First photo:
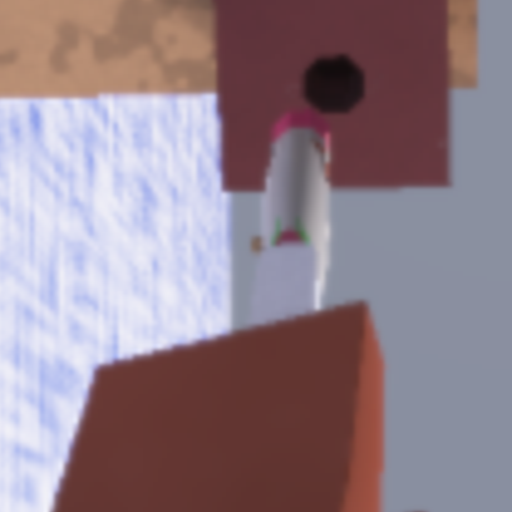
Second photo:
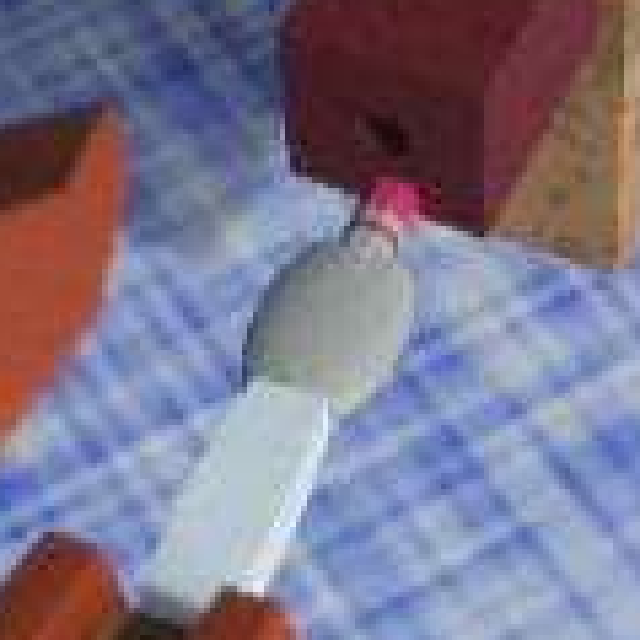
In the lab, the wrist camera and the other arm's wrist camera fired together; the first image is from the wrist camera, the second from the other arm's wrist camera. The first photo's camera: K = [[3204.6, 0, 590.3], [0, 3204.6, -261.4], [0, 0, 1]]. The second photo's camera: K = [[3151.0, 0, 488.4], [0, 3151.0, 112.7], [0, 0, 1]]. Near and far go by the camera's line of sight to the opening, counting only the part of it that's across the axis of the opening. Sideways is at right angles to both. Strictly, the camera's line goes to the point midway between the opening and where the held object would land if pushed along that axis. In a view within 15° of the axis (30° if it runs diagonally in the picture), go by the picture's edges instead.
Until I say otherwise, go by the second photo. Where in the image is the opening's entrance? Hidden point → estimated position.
(382, 136)

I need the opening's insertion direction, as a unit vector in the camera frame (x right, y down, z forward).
[0.40, -0.70, 0.59]

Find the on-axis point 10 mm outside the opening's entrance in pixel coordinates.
(321, 238)

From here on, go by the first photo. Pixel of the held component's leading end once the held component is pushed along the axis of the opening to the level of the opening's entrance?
(303, 114)

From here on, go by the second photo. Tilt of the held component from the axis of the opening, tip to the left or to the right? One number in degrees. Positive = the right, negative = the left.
-3.6

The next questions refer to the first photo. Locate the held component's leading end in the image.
(302, 132)

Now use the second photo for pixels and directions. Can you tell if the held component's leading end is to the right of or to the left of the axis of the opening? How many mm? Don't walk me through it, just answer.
3 mm right

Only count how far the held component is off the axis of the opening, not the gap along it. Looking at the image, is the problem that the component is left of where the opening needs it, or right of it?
It's right of it.

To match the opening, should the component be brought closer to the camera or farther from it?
Closer

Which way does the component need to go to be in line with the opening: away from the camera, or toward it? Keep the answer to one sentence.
It needs to go toward the camera.

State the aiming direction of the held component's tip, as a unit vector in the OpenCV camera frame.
[0.34, -0.72, 0.61]

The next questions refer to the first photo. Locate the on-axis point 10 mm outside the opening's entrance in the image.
(329, 147)

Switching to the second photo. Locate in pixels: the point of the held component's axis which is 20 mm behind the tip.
(286, 413)

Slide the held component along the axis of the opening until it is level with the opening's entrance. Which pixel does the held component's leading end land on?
(411, 164)

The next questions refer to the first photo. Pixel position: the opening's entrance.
(333, 84)

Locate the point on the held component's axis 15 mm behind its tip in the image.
(294, 248)

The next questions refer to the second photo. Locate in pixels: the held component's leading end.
(393, 194)

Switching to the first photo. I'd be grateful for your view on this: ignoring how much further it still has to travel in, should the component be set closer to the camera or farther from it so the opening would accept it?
closer
